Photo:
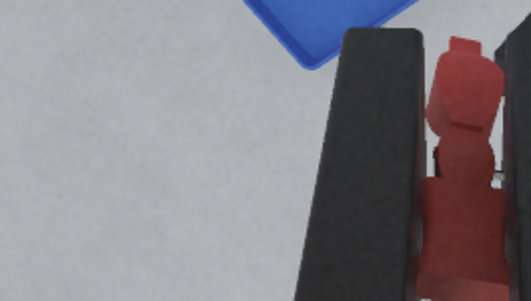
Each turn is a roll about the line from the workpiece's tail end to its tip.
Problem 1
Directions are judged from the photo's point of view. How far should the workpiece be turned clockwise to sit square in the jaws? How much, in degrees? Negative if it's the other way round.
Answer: -12
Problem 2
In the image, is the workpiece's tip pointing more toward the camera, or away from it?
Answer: Away
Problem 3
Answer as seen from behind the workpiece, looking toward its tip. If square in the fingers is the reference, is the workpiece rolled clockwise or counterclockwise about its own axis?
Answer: Clockwise
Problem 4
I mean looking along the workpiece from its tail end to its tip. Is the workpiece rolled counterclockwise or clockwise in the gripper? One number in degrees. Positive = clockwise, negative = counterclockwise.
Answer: 12
